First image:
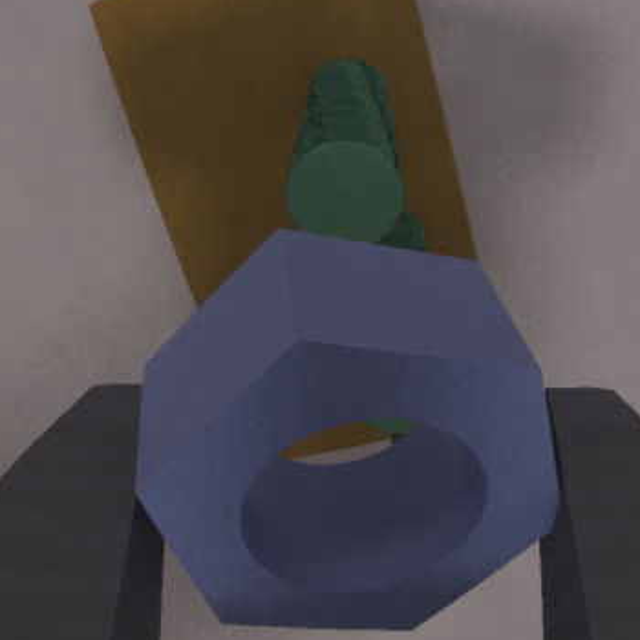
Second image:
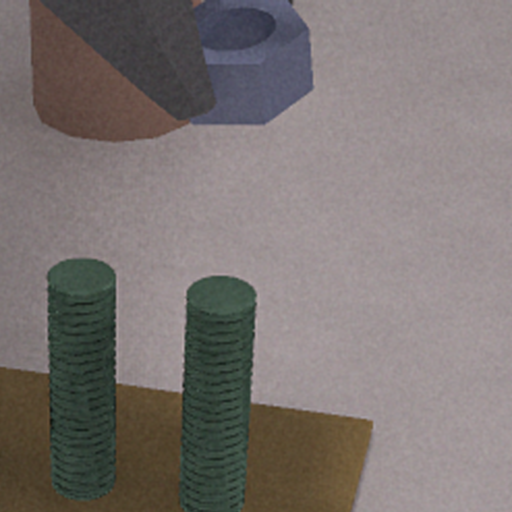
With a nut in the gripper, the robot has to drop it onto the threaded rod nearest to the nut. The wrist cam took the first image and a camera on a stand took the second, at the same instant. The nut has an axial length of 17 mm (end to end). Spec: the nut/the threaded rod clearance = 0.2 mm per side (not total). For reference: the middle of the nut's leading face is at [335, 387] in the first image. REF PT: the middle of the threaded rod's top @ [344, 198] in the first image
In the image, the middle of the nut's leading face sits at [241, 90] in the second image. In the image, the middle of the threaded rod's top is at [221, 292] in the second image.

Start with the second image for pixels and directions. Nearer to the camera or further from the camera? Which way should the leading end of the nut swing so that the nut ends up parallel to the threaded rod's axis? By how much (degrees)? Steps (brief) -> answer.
Leading end at [241, 90]
10 mm back along its center line: [237, 54]
If it were straight, that would be at [243, 52]
The difference has a component of 1.9 px nearer to the camera
At about 1.67 px/mm, that's 1.9 / 1.67 = 1.1 mm
Its rear end leans asin(1.1 / 10) = 6° that way, so its leading end points further from the camera
Final answer: 6 degrees nearer
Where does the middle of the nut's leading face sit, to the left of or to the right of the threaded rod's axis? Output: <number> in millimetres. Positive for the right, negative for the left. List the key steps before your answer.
Leading end at [241, 90], threaded rod at [221, 292]
Gap along the axis ≈ 59.0 mm
Pushed straight on, it lands at [230, 294]
Its miss has a component of 9.0 px to the right
Scale that way ≈ 3.67 px/mm
Offset = 9.0 / 3.67 = 2.5 mm
Final answer: 2.5
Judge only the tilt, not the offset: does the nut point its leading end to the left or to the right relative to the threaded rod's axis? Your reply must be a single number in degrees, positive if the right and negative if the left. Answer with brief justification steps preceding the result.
Leading end at [241, 90]
10 mm back along its center line: [237, 54]
If it were straight, that would be at [243, 52]
The difference has a component of 5.6 px to the left
At about 4.04 px/mm, that's 5.6 / 4.04 = 1.4 mm
Its rear end leans asin(1.4 / 10) = 8° that way, so its leading end points to the right
Final answer: 8
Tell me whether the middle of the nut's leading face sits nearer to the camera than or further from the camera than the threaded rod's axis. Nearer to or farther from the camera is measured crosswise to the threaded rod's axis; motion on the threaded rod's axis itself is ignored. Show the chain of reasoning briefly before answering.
The second image: leading end at [241, 90], threaded rod at [221, 292]
The first image: leading end at [335, 387], threaded rod at [344, 198]
Let g be the gap along the axis, d the offset away from the second image's camera, and s the offset to the right in the second image
s ≈ 2.5 mm
In the second image it looks 50.3 mm out along the axis: 0.86 g + 0.51 d = 50.3
In the first image it looks -0.2 mm across the axis (right is positive): -0.89 d - 0.46 s = -0.2
Solving: g = 59.1 mm, d = -1.1 mm
Final answer: Nearer
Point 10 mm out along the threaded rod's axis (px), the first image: [343, 221]
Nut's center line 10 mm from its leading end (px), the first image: [352, 457]
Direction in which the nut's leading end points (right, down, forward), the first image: [-0.17, -0.46, 0.87]
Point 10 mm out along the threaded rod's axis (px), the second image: [223, 259]
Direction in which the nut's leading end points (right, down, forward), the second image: [0.16, 0.68, 0.71]
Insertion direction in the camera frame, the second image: [0.01, 0.77, 0.64]
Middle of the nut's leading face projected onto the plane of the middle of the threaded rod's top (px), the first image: [344, 183]
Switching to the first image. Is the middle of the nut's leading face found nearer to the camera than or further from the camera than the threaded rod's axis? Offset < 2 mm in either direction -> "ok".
Nearer
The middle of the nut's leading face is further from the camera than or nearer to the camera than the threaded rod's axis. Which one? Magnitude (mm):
2.7 mm nearer
